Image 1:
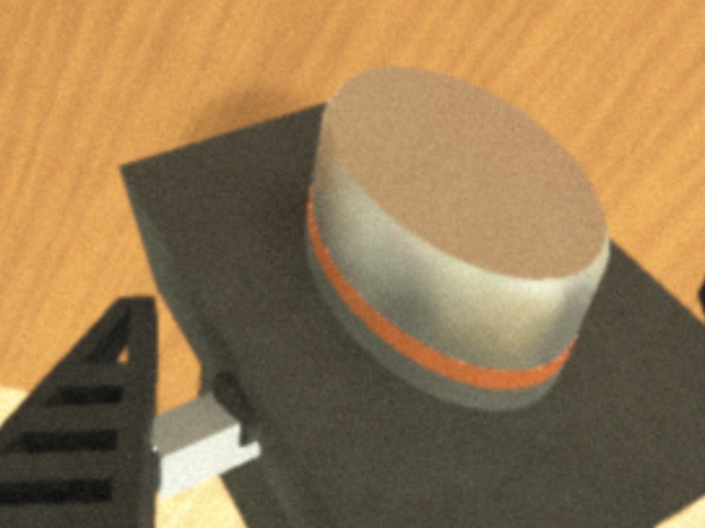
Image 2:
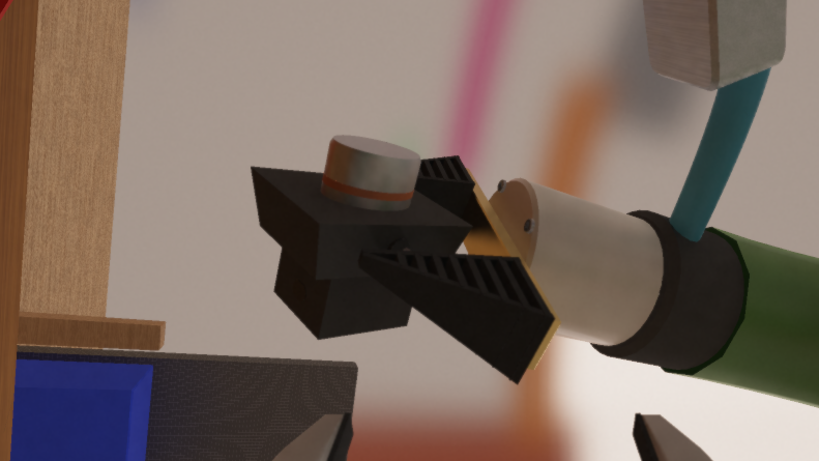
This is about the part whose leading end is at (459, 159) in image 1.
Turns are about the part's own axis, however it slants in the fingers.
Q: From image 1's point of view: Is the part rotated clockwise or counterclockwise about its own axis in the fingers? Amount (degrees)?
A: 27° counterclockwise
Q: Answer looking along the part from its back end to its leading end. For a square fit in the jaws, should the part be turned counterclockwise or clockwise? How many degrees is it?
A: 27° counterclockwise
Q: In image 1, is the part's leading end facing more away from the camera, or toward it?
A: Toward
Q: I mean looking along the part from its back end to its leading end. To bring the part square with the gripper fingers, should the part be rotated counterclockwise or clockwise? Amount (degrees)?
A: 27° counterclockwise
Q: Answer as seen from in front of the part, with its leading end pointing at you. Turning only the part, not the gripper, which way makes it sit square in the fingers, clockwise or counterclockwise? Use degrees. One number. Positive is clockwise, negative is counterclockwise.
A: 27
